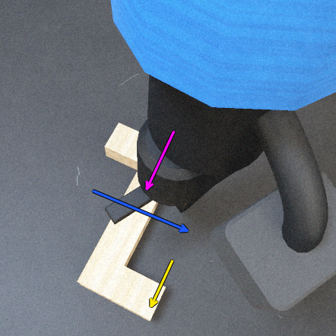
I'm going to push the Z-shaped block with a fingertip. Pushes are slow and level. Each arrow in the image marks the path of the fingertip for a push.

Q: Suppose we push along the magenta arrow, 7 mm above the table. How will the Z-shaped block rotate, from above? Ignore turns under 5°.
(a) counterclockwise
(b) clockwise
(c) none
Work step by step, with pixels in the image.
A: The push goes from (173, 131) to (147, 188).
In the image, it goes mostly down.
The center of mass is at (133, 215).
The push's line passes through the center of mass.
Pushing down, through the center of mass, slides it with almost no turn.
Answer: c
